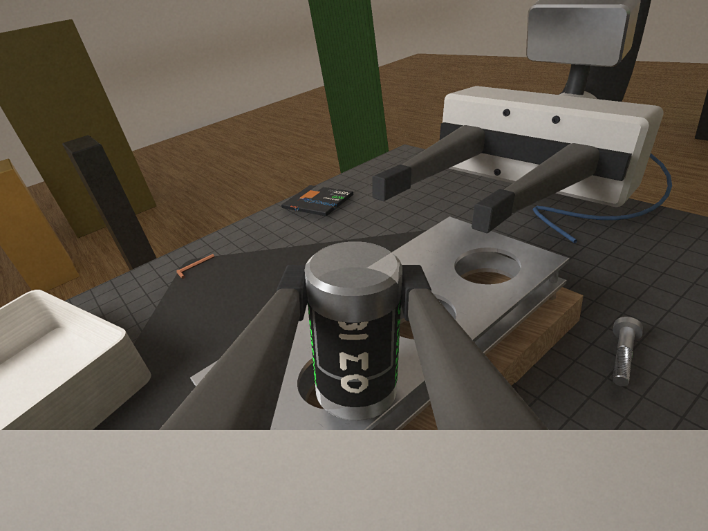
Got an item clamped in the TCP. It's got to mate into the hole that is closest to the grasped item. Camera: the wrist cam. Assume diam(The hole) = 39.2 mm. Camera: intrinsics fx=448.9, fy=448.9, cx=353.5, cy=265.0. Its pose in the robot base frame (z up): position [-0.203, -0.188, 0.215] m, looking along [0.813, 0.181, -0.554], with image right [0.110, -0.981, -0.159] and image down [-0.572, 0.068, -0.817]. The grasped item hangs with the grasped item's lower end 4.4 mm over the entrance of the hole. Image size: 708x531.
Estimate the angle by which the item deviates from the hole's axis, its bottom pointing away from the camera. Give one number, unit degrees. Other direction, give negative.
0
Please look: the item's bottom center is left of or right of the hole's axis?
right
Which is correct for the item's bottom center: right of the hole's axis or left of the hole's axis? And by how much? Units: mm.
7.6 mm right
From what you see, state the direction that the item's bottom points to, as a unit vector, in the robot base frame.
[-0.05, 0.14, -0.99]
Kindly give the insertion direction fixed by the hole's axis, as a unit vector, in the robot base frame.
[0.00, 0.00, -1.00]
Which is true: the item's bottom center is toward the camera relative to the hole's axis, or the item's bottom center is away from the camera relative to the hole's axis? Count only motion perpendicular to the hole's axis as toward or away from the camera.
toward
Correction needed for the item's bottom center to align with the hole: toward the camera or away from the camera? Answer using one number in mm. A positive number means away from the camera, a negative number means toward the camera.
15.6
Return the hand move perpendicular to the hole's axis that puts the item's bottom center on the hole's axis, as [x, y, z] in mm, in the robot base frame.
[12.5, 12.0, 0.0]
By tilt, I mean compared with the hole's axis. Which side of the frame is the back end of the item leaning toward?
Right
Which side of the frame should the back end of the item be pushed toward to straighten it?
Left
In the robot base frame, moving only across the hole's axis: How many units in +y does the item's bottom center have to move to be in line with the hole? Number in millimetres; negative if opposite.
12.0
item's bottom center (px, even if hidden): x=356, y=390
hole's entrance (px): x=336, y=376
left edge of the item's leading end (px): x=320, y=396
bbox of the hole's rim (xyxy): [297, 347, 375, 409]
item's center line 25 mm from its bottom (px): x=355, y=349
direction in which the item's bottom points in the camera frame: [0.02, 0.85, 0.53]
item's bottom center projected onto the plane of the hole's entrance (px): x=357, y=396
